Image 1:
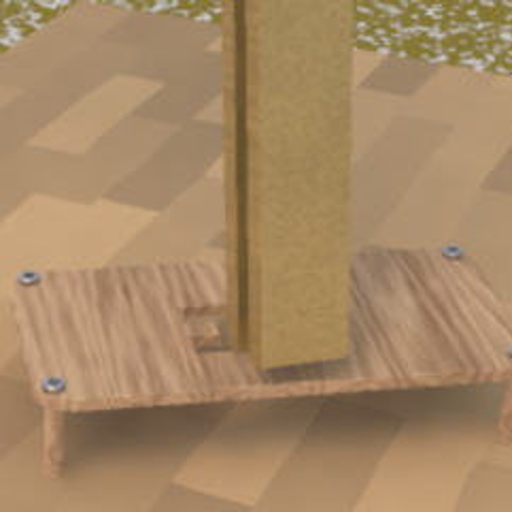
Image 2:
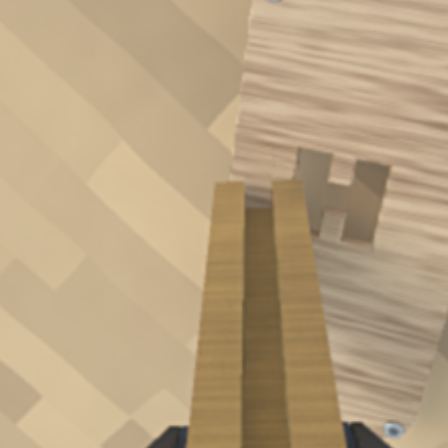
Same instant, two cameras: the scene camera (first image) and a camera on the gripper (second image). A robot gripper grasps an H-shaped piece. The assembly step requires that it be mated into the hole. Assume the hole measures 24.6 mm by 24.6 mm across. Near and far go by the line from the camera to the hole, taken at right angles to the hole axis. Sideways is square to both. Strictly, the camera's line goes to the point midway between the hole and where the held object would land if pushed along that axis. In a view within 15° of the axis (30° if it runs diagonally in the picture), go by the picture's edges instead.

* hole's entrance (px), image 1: [233, 325]
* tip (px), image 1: [286, 350]
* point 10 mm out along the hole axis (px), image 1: [235, 292]
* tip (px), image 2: [259, 220]
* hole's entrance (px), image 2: [336, 199]
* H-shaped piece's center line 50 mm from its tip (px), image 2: [261, 313]
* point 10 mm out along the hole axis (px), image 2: [330, 213]
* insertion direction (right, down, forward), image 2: [0.27, -0.44, 0.86]
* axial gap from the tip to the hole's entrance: 3 mm
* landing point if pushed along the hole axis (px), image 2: [261, 215]
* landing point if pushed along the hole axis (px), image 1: [285, 361]
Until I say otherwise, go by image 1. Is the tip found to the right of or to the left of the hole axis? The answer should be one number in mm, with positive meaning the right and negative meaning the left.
14
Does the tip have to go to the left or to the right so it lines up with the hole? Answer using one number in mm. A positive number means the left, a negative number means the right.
14
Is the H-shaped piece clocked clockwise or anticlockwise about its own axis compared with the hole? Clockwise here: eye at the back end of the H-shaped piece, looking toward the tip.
anticlockwise
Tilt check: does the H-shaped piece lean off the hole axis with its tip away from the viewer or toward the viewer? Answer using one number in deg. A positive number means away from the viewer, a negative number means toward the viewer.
-14
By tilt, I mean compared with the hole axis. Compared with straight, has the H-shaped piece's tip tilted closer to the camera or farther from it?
Closer to the camera.
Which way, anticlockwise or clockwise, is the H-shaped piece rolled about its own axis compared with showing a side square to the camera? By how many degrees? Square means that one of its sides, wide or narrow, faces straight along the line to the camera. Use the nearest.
anticlockwise, 23 deg
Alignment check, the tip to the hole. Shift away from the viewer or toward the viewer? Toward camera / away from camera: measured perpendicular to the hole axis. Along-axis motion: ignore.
away
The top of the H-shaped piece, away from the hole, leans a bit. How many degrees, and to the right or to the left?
5° to the left
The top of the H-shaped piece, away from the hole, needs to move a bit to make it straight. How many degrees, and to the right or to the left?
5° to the right
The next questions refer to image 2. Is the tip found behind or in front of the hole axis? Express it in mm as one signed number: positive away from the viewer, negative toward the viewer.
14
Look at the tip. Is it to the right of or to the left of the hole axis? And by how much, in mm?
left, 16 mm
